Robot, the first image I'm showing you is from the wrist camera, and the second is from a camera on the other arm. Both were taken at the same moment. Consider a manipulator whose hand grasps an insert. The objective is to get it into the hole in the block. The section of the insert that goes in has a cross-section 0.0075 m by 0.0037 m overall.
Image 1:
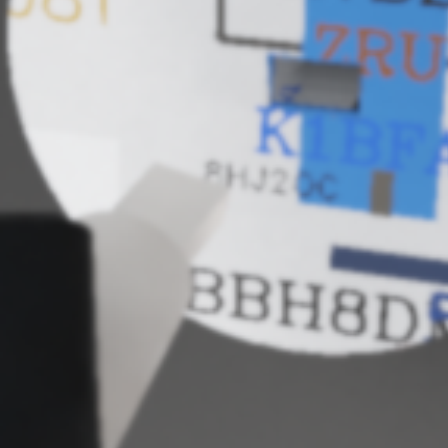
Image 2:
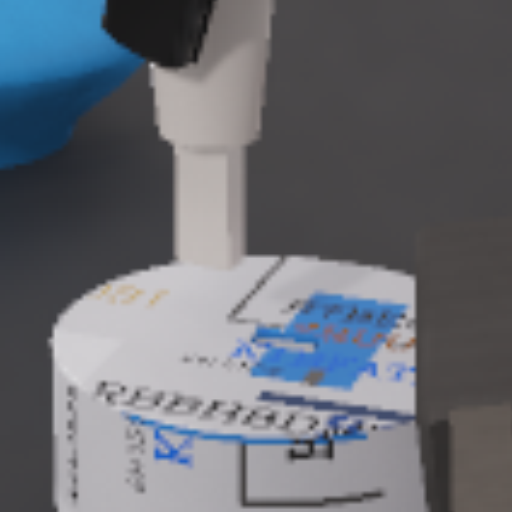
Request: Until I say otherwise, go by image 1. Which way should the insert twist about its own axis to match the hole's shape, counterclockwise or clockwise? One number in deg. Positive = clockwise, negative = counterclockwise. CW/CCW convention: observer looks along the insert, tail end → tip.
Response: -11.7
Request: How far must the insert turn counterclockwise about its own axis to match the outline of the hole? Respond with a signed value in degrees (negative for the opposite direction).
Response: 11.7
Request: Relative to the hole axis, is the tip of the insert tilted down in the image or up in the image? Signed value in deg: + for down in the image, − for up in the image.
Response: -0.3
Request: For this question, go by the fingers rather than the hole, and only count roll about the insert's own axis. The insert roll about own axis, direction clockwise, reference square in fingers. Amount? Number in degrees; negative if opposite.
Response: 0.6
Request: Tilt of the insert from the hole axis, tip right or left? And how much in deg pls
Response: right, 1.2°
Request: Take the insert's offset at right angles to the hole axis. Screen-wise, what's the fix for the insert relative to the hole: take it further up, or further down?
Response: Take it further up on the screen.
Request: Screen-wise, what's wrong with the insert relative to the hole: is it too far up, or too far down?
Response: It's too far down on the screen.
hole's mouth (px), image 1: (314, 86)
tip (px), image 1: (189, 191)
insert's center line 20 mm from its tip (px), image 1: (107, 287)
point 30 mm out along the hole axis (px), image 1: (214, 218)
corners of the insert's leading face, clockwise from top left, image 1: (155, 160), (232, 186), (223, 222), (147, 196)
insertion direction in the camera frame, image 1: [0.40, -0.47, 0.79]
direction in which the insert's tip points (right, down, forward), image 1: [0.41, -0.47, 0.78]
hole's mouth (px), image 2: (286, 339)
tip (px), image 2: (210, 262)
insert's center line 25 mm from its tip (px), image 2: (208, 67)
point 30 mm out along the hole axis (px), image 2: (291, 115)
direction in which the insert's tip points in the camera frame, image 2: [-0.01, 0.93, 0.38]
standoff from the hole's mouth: 12 mm
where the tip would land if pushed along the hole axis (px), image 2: (209, 349)
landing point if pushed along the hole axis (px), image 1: (229, 142)
